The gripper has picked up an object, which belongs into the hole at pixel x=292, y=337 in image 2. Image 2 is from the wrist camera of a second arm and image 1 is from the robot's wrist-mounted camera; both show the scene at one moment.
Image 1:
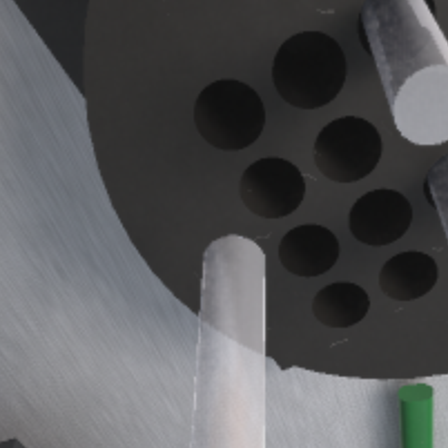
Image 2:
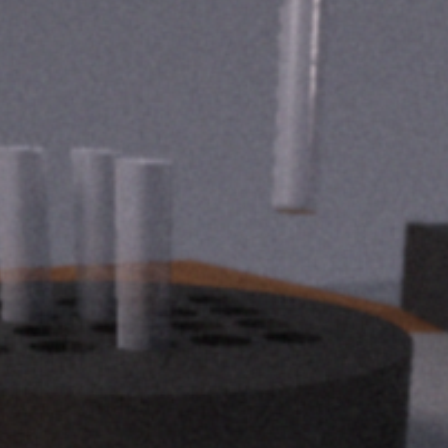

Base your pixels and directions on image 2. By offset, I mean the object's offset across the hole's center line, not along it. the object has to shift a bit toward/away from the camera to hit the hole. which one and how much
toward, 16.9 mm

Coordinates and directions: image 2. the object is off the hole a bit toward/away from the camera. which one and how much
away, 16.9 mm

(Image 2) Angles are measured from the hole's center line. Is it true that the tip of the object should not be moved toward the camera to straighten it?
Yes

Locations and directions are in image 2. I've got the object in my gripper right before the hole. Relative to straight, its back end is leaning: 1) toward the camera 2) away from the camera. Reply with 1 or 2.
2

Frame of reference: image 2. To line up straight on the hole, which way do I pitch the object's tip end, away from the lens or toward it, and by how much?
Away from the lens, 9.6°
